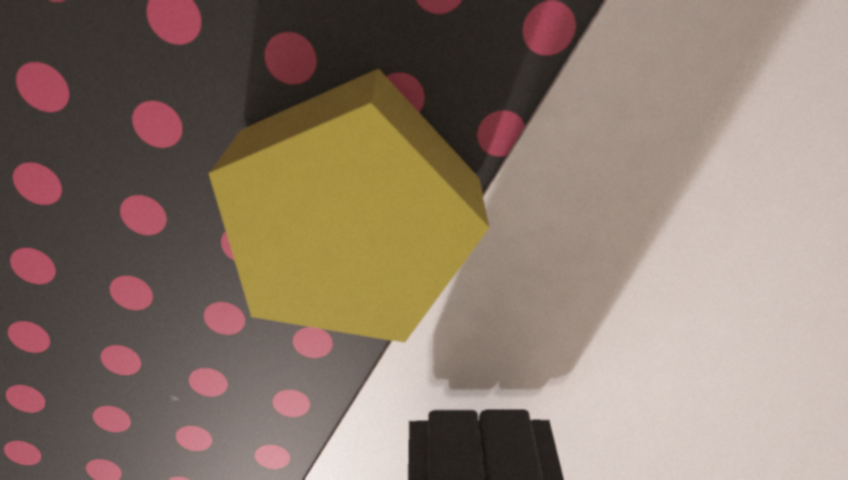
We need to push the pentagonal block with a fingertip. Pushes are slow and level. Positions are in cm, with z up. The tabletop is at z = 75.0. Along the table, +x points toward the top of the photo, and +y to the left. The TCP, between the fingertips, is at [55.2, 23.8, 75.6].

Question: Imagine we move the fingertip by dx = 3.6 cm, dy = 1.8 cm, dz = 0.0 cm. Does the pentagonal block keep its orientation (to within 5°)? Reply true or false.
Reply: true
